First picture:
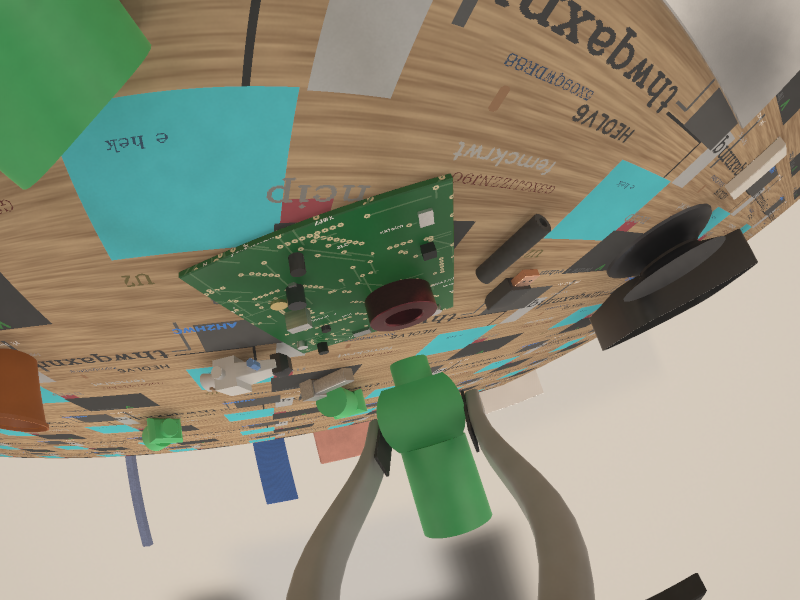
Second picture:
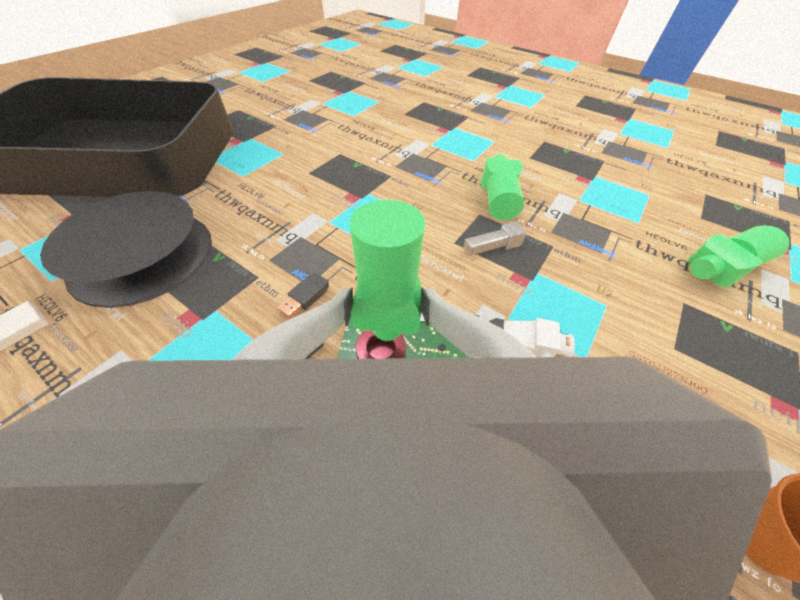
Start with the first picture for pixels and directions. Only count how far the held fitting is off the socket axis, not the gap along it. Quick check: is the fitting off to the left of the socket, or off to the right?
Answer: It's off to the left.

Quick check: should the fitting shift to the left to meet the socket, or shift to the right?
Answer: It should shift to the right.

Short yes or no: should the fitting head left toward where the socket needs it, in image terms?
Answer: No

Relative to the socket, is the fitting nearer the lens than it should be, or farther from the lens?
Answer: Farther

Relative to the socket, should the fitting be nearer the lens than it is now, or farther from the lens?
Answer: Nearer

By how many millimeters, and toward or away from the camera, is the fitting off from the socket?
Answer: 1.2 mm away from the camera.

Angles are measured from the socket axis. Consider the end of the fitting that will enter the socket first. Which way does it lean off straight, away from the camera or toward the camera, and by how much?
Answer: Toward the camera, 2°

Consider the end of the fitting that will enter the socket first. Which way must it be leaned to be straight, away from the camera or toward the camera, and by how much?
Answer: Away from the camera, 2°

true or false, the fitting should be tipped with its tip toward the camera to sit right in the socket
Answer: false
